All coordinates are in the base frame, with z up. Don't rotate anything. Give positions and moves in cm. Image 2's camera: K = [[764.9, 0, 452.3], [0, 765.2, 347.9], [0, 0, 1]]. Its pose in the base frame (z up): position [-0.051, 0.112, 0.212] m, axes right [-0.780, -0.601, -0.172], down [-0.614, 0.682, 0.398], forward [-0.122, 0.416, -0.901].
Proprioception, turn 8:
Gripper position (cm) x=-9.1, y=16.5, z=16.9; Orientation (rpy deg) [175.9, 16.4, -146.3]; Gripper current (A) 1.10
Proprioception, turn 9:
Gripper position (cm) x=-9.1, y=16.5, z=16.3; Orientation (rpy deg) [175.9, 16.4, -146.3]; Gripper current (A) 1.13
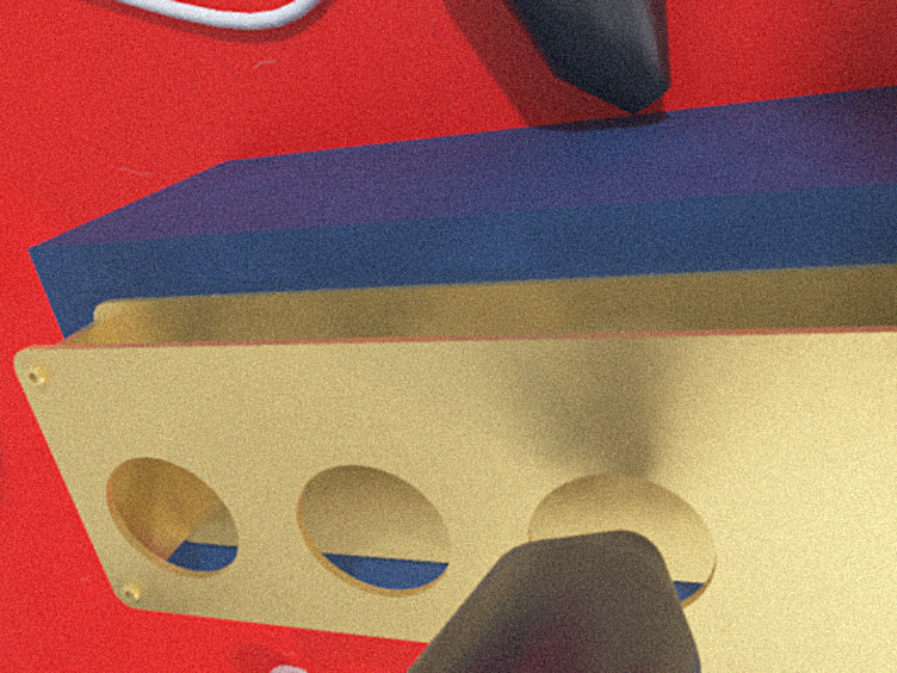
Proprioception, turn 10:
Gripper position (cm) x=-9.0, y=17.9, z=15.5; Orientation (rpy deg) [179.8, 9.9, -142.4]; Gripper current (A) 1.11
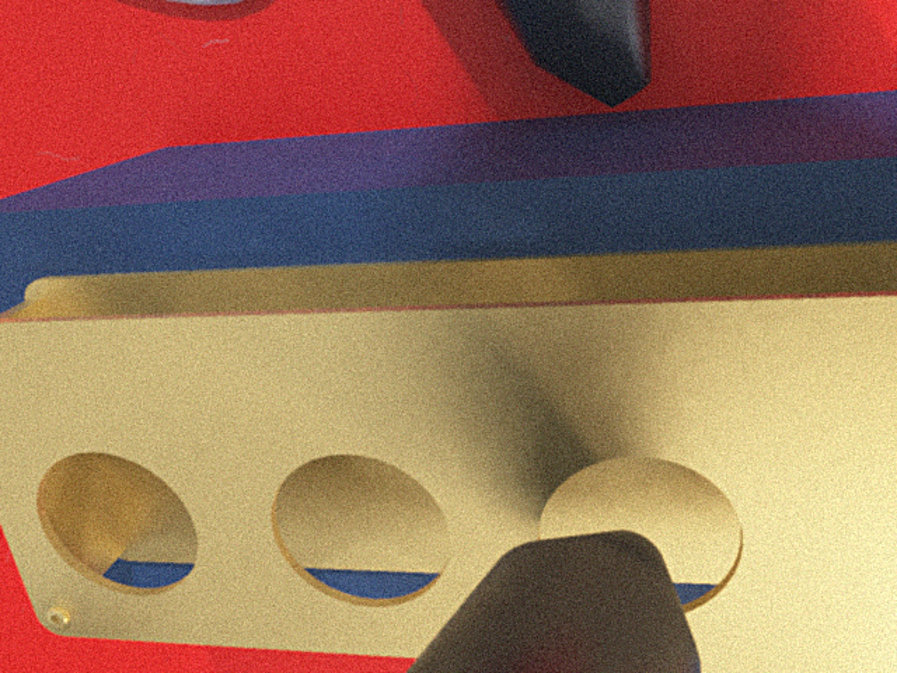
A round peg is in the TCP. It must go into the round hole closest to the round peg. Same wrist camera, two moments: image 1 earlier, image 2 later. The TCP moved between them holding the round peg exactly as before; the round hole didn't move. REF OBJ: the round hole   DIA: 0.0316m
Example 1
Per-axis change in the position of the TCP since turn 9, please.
x=0.1, y=1.4, z=-0.8
